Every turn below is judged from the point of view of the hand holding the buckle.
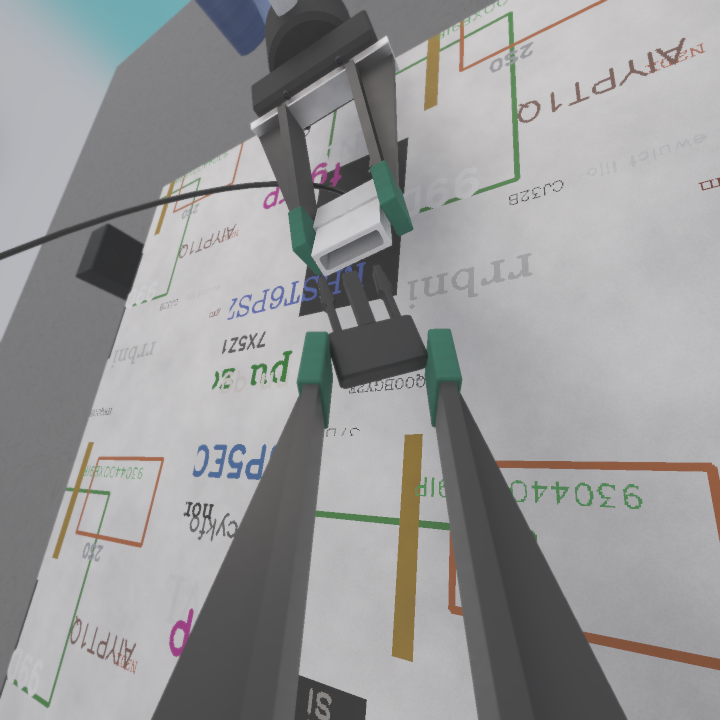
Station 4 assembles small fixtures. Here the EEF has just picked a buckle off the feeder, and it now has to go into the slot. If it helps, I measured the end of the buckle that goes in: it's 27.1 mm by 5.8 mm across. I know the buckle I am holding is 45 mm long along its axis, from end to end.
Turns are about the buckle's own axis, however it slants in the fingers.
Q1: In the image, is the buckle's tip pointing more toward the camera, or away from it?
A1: Away
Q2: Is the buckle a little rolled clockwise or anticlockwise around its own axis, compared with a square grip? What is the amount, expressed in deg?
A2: Clockwise, 3°
